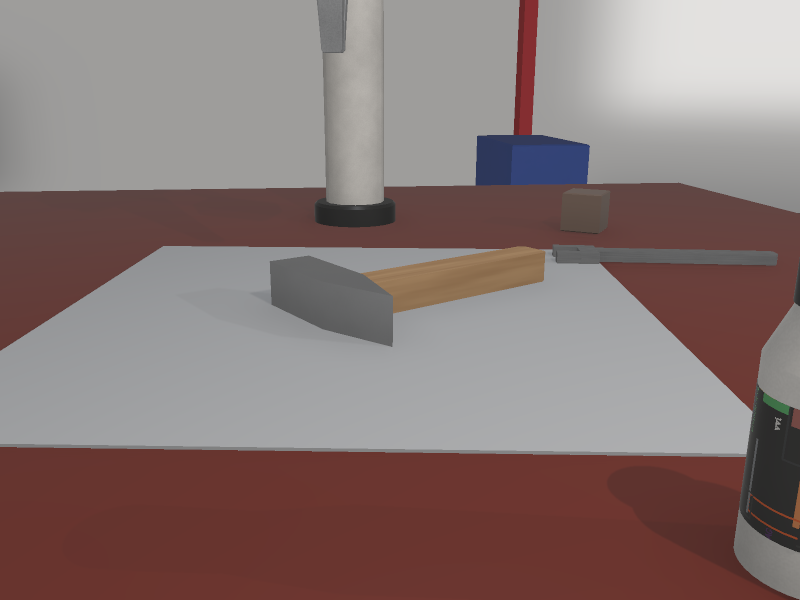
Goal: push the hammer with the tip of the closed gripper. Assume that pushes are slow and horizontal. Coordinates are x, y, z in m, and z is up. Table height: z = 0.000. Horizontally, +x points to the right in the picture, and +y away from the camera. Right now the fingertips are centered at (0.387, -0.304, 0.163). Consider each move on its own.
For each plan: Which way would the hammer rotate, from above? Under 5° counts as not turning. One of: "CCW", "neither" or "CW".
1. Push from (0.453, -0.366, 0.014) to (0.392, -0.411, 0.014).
CW
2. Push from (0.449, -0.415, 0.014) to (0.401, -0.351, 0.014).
CW
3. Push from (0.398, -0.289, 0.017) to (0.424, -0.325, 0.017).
CW
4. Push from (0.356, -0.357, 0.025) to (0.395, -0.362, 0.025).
CCW
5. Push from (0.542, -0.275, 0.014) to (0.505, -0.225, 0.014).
CCW
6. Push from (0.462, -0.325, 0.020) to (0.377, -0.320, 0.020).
CCW
